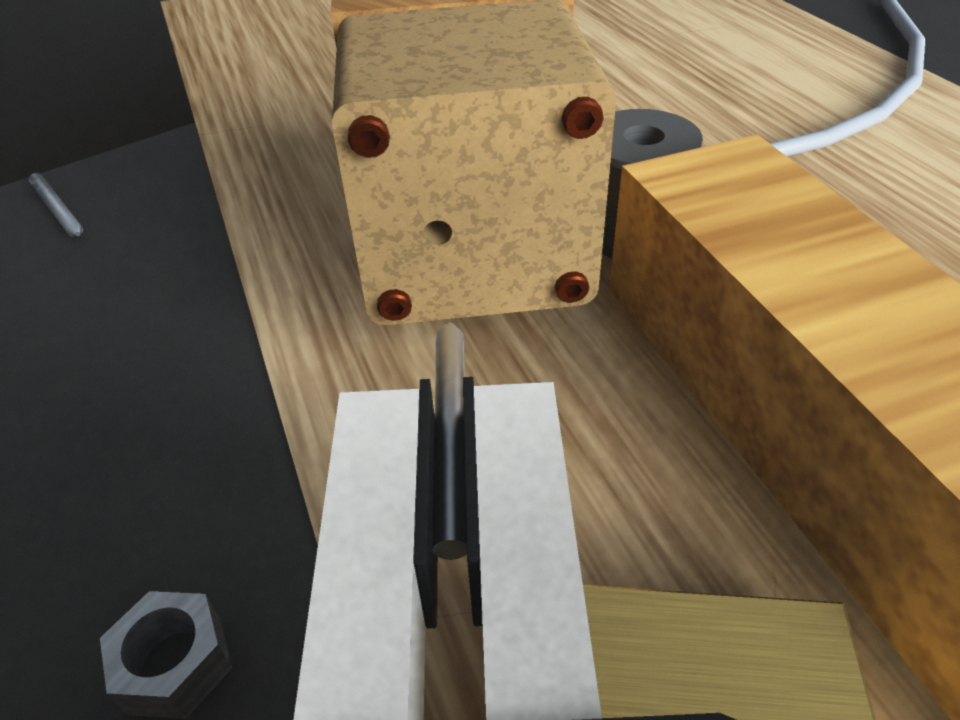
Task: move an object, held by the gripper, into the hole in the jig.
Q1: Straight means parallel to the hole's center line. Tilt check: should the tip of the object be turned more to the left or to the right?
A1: left
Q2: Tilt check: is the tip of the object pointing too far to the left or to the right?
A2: right
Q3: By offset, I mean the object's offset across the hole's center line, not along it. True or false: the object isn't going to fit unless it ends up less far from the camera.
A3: False
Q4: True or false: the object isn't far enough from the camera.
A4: True
